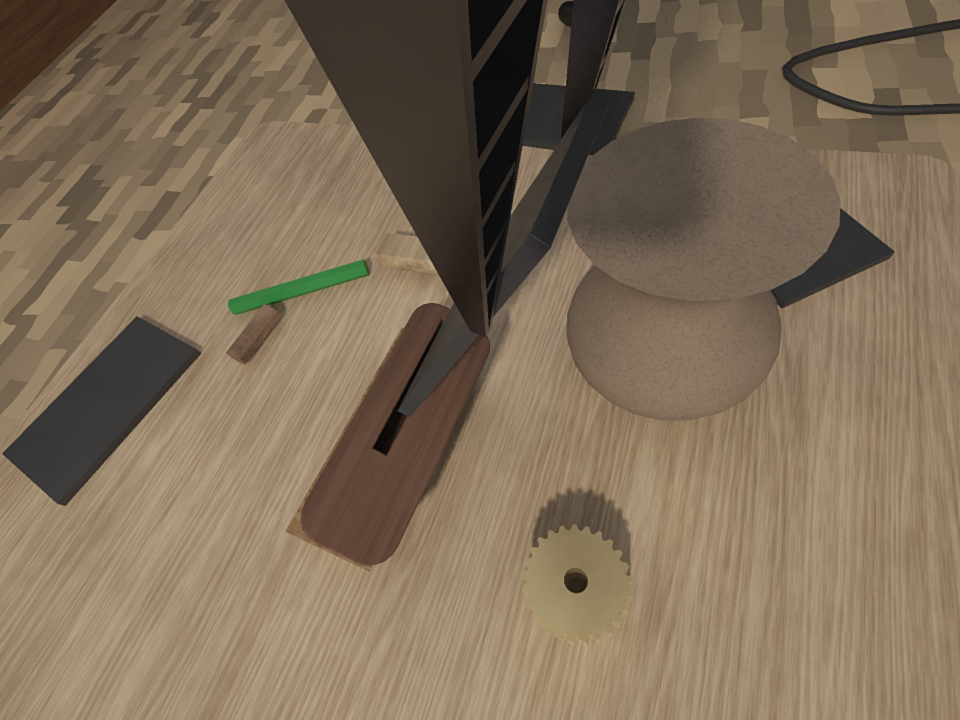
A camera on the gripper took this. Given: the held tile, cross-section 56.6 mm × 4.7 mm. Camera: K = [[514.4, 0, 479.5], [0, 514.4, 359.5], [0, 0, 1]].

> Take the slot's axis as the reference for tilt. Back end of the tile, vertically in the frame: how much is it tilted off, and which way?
8.4°, up
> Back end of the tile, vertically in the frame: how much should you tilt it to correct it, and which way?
8.4°, down
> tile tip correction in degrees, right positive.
4.3
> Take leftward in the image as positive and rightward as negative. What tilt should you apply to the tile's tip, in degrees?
-4.3°
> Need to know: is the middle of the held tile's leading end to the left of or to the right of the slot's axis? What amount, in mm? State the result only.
5 mm right
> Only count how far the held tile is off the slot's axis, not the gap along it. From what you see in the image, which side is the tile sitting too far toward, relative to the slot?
The right
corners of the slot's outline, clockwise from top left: (442, 318), (454, 325), (387, 455), (372, 447)
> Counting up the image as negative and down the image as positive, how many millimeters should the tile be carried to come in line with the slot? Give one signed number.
+10 mm
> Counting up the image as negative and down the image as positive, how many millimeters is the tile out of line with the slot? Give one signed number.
-10 mm
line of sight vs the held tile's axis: 32.4 deg
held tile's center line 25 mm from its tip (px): (459, 318)
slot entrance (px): (416, 382)
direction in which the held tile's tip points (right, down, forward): [-0.38, 0.42, 0.82]
